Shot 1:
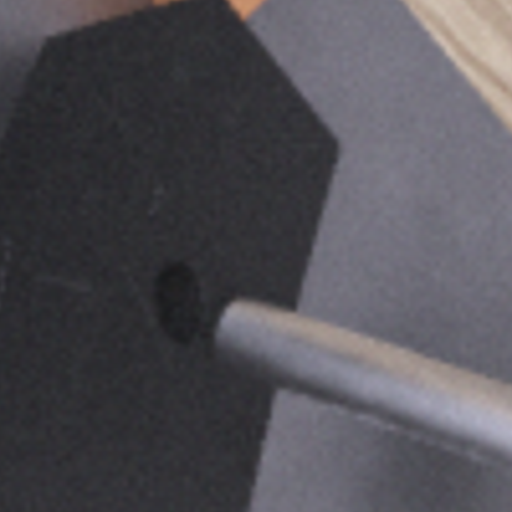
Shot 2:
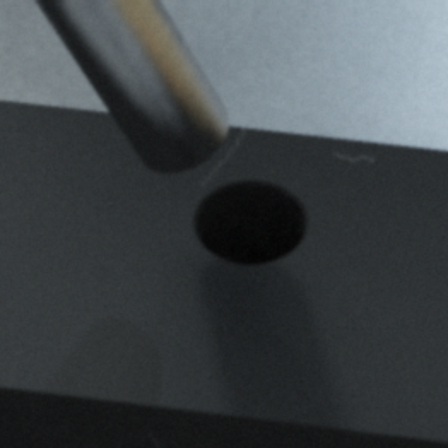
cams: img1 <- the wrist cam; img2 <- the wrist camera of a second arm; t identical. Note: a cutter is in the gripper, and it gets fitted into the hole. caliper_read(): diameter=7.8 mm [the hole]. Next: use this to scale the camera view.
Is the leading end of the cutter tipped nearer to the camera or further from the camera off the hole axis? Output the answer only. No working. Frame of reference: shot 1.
further
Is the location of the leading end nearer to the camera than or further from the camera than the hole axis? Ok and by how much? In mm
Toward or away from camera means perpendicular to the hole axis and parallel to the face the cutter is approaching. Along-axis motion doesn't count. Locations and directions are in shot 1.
nearer, 2.3 mm
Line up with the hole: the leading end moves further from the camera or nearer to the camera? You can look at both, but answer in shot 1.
further
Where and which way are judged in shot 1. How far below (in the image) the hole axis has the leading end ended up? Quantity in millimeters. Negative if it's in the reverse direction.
3.6
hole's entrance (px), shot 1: x=181, y=301
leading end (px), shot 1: x=234, y=332
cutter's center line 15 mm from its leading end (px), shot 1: x=360, y=376
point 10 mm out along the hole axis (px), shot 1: x=265, y=286
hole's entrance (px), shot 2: x=251, y=222
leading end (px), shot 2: x=187, y=140
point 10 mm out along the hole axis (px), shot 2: x=249, y=115
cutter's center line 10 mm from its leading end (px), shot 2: x=124, y=40
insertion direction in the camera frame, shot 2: [-0.01, 0.55, 0.83]
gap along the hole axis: 7.4 mm
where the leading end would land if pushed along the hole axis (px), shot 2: x=191, y=218
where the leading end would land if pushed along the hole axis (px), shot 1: x=171, y=342
